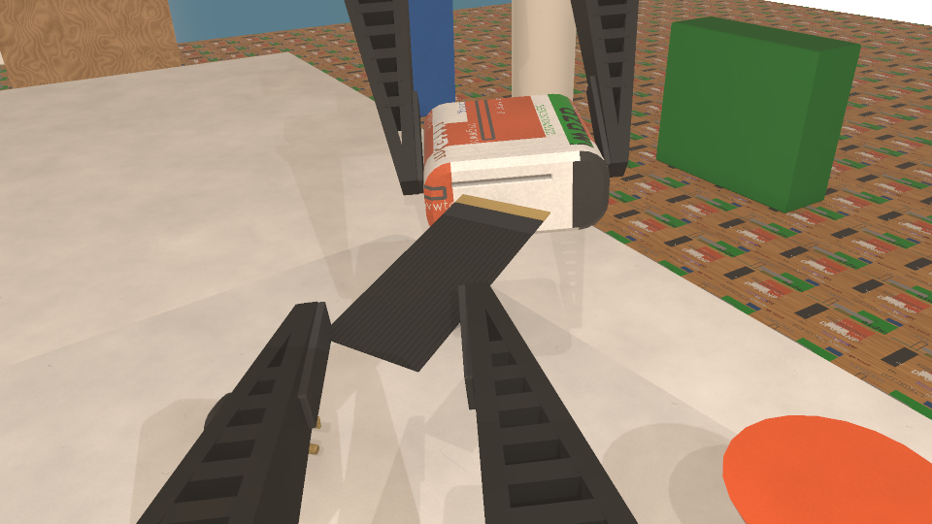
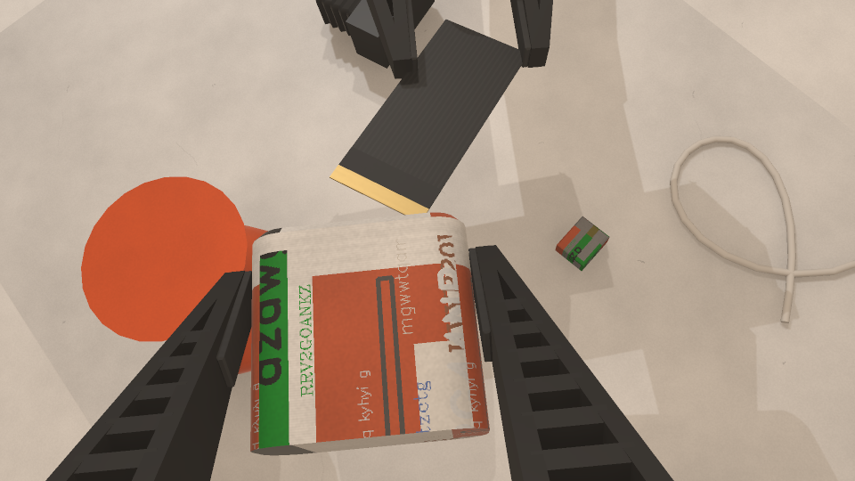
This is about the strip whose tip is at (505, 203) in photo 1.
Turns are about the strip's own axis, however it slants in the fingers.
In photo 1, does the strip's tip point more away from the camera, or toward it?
away
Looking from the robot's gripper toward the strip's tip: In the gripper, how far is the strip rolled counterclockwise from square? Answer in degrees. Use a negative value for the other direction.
1.7
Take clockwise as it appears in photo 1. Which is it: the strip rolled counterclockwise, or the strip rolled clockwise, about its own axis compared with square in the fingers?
counterclockwise
